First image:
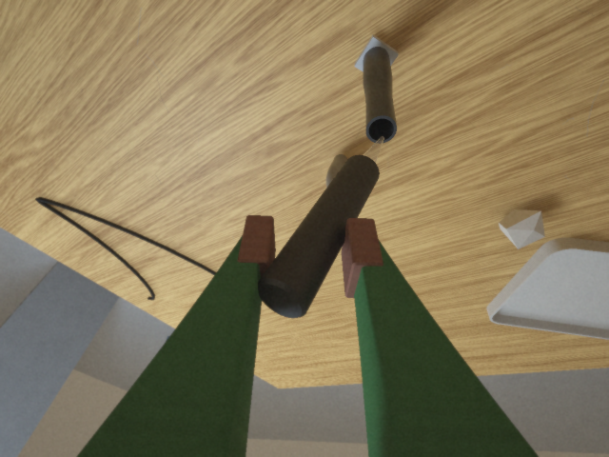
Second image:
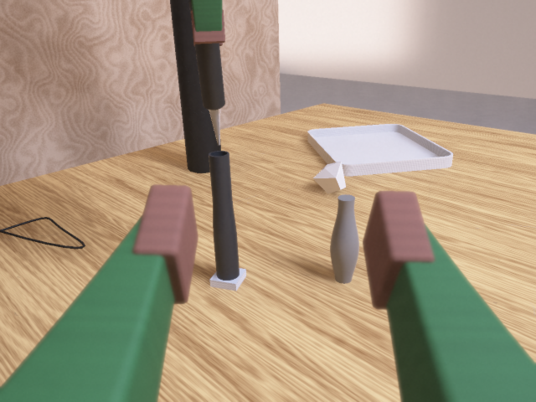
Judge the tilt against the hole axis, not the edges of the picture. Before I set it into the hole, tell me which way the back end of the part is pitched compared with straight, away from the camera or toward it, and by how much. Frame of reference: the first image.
Toward the camera by 7.4°

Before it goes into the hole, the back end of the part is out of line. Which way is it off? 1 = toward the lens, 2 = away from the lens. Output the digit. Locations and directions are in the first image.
1

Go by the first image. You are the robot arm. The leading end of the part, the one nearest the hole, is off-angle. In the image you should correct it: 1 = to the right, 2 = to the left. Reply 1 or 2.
2
